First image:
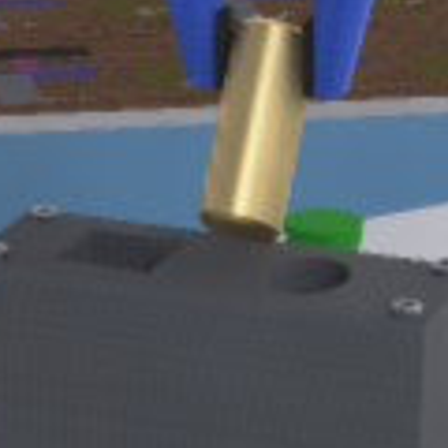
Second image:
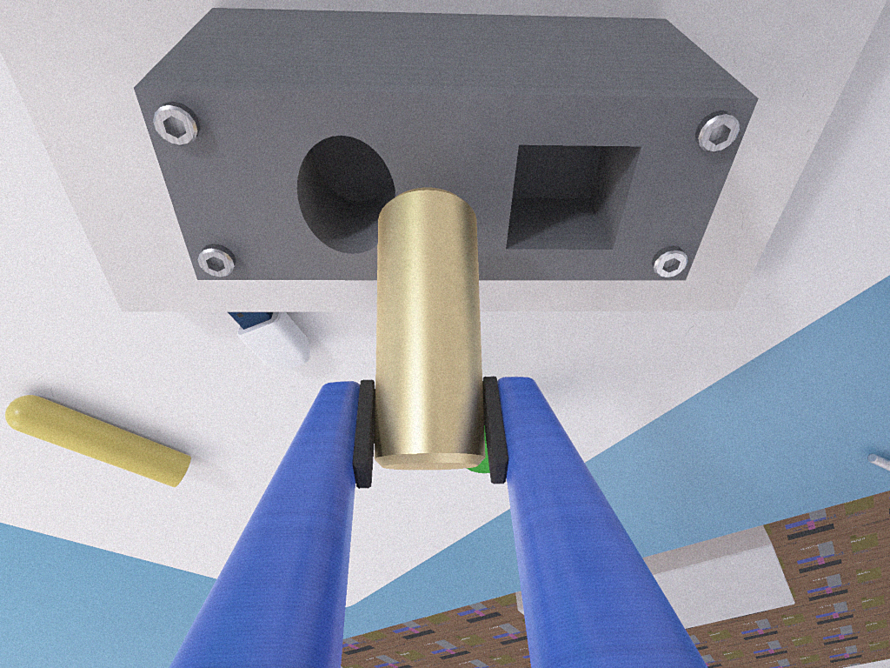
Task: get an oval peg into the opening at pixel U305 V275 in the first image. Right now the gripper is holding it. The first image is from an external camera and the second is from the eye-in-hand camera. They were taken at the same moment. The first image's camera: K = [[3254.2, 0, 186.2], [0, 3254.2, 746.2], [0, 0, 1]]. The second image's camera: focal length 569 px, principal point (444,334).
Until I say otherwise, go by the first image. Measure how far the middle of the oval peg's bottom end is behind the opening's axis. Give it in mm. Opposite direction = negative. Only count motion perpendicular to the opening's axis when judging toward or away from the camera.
4.1
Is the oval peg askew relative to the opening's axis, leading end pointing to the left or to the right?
left
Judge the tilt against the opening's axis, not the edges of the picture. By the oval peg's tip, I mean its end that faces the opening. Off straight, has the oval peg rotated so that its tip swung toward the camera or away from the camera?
Toward the camera
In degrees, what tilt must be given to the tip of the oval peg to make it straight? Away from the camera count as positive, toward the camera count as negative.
+29°
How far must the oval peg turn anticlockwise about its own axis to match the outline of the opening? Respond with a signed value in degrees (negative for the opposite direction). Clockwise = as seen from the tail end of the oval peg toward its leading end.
-2
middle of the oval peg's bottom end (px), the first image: (238,231)
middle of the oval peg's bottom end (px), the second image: (427,218)
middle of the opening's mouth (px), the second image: (347,199)
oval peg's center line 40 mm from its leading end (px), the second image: (429,450)
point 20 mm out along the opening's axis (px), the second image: (336,262)
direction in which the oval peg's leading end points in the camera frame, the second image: [-0.02, -0.96, 0.28]
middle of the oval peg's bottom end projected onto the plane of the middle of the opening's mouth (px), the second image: (426,196)
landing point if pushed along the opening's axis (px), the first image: (237,267)
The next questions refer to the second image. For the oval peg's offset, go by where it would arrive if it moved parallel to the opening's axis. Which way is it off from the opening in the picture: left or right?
Right
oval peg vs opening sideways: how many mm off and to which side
14.6 mm, right
